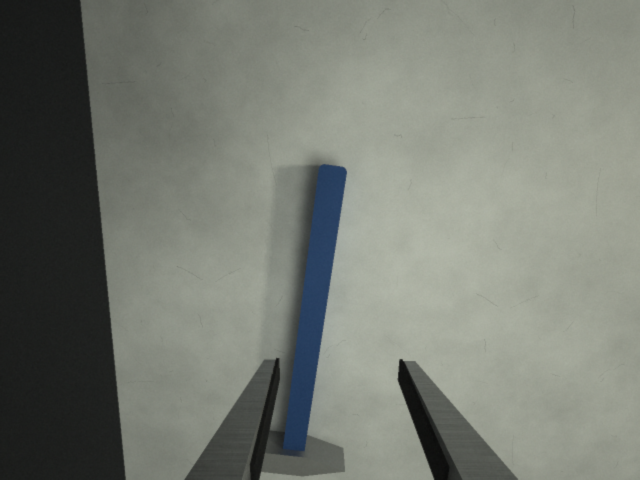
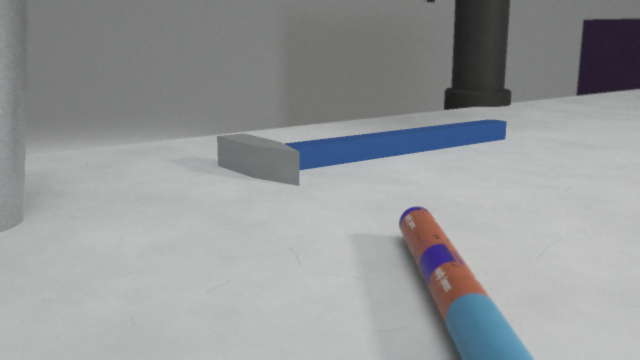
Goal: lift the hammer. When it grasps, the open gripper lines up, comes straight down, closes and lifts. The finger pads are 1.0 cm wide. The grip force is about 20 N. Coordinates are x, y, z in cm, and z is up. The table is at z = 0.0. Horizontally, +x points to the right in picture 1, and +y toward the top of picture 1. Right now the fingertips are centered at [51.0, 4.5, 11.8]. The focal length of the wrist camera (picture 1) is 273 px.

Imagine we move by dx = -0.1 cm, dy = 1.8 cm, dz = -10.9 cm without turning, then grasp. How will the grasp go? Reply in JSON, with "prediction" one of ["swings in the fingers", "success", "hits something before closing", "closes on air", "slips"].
{"prediction": "swings in the fingers"}
